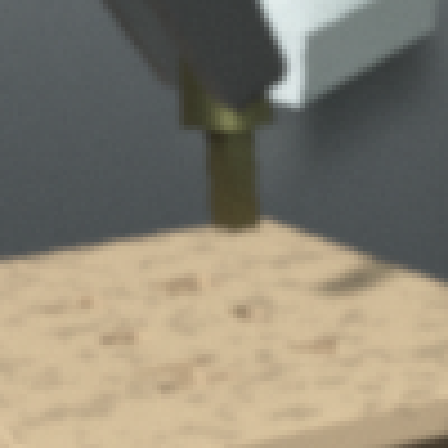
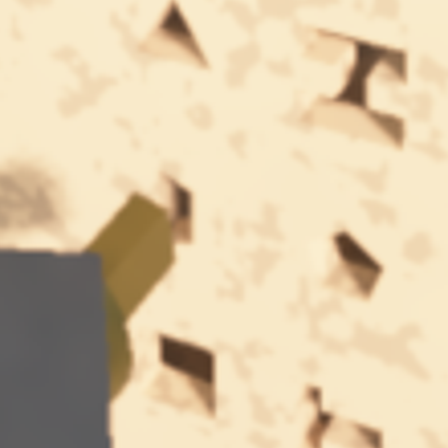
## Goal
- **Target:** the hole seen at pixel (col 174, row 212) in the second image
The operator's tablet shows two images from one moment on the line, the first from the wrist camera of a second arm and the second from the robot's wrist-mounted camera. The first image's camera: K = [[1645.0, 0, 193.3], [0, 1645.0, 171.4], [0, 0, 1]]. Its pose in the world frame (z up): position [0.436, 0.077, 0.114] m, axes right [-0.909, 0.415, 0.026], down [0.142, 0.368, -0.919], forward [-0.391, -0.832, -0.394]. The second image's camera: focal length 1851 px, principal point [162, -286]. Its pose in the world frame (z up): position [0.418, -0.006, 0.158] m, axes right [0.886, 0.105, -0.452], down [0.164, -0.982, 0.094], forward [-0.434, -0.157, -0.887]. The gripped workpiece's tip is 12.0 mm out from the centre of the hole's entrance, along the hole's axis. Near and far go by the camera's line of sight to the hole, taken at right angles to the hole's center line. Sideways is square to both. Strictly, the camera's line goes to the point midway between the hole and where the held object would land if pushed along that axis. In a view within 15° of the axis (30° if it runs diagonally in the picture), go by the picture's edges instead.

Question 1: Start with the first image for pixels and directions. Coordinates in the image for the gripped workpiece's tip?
[232, 229]

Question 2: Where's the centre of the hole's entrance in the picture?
[248, 313]

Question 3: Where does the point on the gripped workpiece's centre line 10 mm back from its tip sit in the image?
[227, 136]

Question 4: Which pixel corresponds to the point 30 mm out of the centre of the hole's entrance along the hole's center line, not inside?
[229, 51]

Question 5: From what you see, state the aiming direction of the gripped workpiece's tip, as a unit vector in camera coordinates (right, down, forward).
[0.06, 0.99, 0.11]

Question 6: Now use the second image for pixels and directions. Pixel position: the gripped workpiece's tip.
[157, 230]

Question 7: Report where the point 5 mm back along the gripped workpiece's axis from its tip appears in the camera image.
[123, 271]

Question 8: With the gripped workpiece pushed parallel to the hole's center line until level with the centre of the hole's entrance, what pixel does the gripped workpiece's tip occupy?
[227, 146]

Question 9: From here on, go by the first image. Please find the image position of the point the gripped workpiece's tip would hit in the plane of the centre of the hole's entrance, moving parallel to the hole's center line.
[240, 336]

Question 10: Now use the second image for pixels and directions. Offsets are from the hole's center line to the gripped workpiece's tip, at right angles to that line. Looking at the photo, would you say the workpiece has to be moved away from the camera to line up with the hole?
Yes

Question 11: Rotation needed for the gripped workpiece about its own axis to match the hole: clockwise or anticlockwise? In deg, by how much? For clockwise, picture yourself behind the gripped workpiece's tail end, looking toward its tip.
7 degrees clockwise

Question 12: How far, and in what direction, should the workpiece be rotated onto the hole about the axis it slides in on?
7 degrees clockwise
